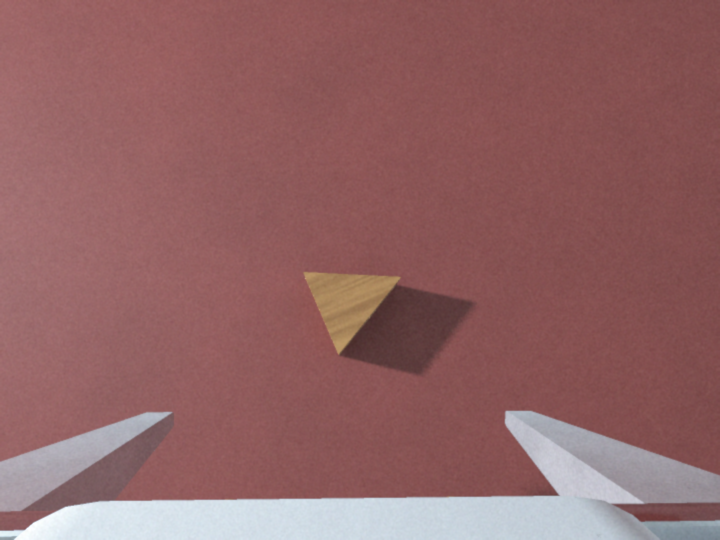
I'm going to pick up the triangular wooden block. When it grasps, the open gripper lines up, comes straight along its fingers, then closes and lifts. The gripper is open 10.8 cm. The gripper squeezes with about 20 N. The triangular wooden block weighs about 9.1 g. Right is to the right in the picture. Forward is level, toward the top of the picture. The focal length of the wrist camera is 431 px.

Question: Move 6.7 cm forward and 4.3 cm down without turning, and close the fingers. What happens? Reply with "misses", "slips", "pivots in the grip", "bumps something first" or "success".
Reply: misses

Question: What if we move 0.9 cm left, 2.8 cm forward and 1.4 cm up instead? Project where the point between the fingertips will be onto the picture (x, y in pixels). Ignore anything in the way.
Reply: [313, 328]

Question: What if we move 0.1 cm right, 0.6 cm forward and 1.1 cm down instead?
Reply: [345, 398]

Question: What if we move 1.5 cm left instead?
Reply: [294, 417]

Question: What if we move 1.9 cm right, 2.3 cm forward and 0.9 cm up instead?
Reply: [402, 345]

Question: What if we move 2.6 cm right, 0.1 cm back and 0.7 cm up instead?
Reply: [424, 424]

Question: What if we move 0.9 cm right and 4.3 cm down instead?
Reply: [364, 407]

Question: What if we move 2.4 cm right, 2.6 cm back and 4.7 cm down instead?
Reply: [398, 470]
